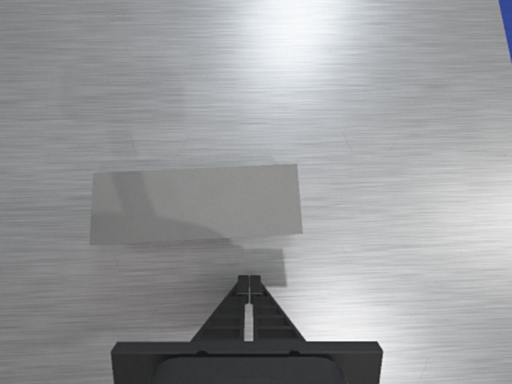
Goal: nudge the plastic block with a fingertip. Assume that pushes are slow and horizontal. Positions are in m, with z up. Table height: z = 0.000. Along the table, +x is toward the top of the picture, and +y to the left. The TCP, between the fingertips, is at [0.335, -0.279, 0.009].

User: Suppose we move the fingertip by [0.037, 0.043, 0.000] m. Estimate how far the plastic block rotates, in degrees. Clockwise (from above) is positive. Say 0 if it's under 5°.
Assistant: 12
